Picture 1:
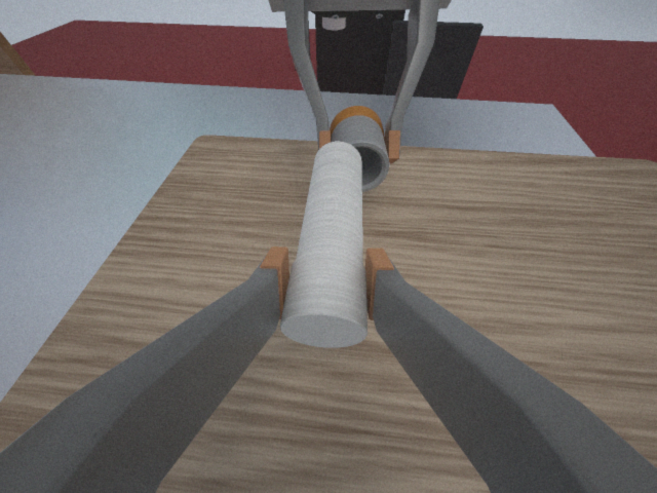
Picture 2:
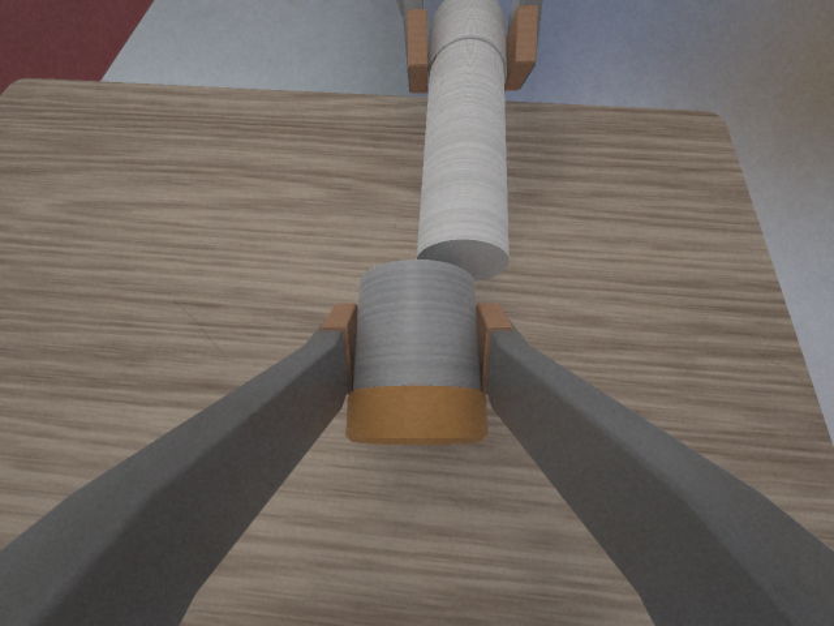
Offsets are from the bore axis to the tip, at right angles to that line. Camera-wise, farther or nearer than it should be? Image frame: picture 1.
Nearer
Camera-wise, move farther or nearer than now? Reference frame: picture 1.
Farther
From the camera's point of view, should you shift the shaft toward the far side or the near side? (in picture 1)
The far side
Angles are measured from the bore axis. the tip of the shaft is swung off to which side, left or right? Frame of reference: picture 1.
right
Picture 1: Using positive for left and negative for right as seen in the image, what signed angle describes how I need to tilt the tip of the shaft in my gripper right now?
4°
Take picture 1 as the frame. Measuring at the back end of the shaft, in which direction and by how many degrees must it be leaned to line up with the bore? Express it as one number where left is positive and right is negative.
-4°
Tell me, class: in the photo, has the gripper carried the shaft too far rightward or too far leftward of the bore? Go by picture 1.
It has carried it too far leftward.
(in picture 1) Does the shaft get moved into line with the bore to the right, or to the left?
right
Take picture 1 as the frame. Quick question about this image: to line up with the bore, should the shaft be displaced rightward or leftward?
It should be displaced rightward.
